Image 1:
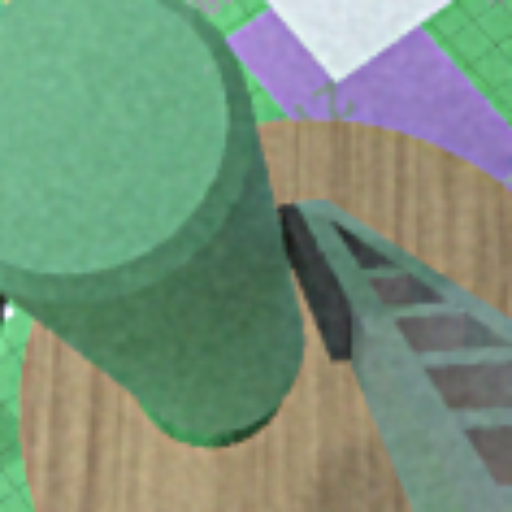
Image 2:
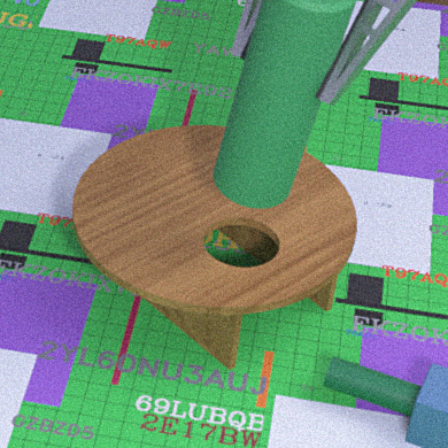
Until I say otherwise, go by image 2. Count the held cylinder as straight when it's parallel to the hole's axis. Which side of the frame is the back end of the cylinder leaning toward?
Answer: Right
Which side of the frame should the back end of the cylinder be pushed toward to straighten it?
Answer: Left
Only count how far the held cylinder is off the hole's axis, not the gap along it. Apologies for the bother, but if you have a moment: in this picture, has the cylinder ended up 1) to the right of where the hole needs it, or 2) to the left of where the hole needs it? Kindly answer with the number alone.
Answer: 1
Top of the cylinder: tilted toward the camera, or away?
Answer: Toward
